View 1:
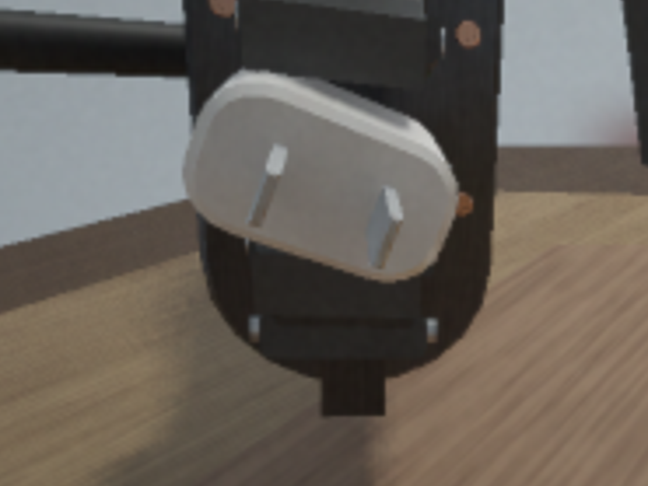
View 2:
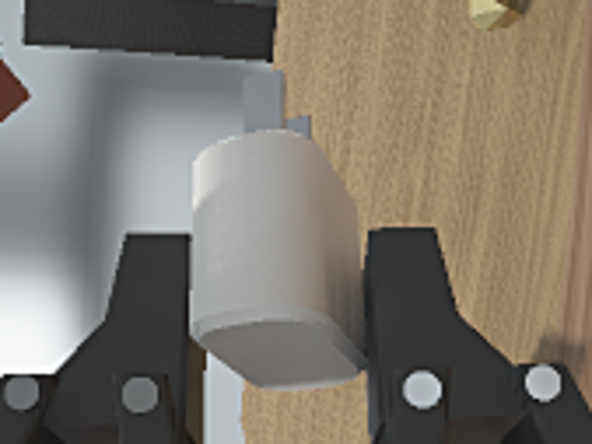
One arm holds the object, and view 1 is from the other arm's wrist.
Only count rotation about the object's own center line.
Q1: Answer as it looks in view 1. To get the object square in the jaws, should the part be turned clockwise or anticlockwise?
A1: Anticlockwise

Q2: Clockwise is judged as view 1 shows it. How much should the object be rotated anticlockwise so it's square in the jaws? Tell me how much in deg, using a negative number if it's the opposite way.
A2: 19
